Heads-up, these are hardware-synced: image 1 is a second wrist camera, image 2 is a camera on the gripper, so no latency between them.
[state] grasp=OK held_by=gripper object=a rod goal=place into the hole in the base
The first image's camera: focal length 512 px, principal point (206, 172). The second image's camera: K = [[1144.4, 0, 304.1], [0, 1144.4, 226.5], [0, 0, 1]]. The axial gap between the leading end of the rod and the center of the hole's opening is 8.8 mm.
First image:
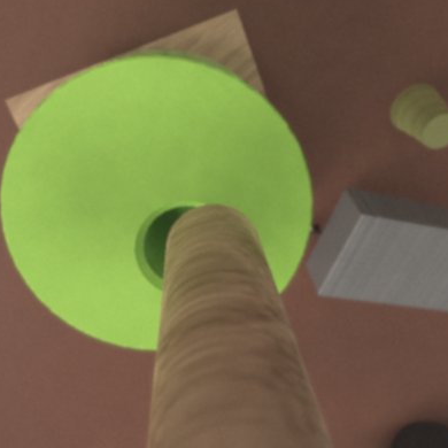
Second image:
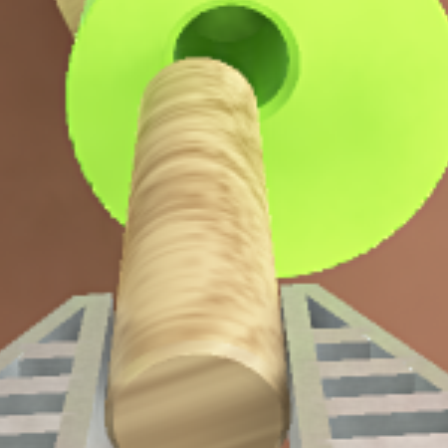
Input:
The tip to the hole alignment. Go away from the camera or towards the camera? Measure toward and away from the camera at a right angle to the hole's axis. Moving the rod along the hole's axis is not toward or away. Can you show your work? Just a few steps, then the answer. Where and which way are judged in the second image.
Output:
The second image: tip at (198, 111), hole at (231, 64)
The first image: tip at (213, 246), hole at (186, 250)
Let g be the gap along the axis, d the offset away from the second image's camera, and s the offset to the right in the second image
s ≈ -5.7 mm
In the second image it looks 7.2 mm out along the axis: 0.36 g + 0.93 d + 0.04 s = 7.2
In the first image it looks -0.8 mm out along the axis: 0.4 g - 0.91 d + 0.03 s = -0.8
Solving: g = 8.8 mm, d = 4.6 mm
Final answer: towards
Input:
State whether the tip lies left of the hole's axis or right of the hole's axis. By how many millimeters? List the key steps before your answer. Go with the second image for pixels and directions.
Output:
Tip at (198, 111), hole at (231, 64)
Gap along the axis ≈ 8.8 mm
Pushed straight in, it lands at (198, 90)
Its miss has a component of 33.5 px left
Scale that way ≈ 5.88 px/mm
Offset = 33.5 / 5.88 = 5.7 mm
Final answer: 5.7 mm left
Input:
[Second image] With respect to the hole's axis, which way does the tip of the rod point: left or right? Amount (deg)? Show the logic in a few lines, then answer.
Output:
Tip at (198, 111)
50 mm back along its center line: (198, 267)
If it were straight, that would be at (198, 267)
The difference has a component of 0.0 px left
At about 7.93 px/mm, that's 0.0 / 7.93 = 0.0 mm
Its back end leans asin(0.0 / 50) = 0° that way
Final answer: 0°
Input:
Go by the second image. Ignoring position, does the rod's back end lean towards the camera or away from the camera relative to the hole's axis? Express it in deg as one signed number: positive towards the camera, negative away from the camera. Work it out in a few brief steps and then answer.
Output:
Tip at (198, 111)
50 mm back along its center line: (198, 267)
If it were straight, that would be at (198, 267)
The difference has a component of 0.0 px towards the camera
At about 6.78 px/mm, that's 0.0 / 6.78 = 0.0 mm
Its back end leans asin(0.0 / 50) = 0° that way
Final answer: 0
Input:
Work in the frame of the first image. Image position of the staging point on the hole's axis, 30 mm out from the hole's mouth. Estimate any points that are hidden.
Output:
(186, 321)
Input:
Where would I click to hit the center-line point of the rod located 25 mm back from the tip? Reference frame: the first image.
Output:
(220, 308)
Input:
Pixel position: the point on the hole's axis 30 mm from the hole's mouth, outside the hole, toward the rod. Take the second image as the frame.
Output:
(236, 138)
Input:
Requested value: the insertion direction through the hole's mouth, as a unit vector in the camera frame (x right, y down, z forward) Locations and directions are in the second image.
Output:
[-0.08, -0.48, 0.87]
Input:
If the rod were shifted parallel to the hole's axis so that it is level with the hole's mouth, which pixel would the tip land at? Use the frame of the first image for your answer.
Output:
(211, 230)
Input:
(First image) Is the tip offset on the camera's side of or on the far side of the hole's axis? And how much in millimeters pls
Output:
4.4 mm to the camera's side
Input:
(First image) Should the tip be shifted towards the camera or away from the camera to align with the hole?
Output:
away
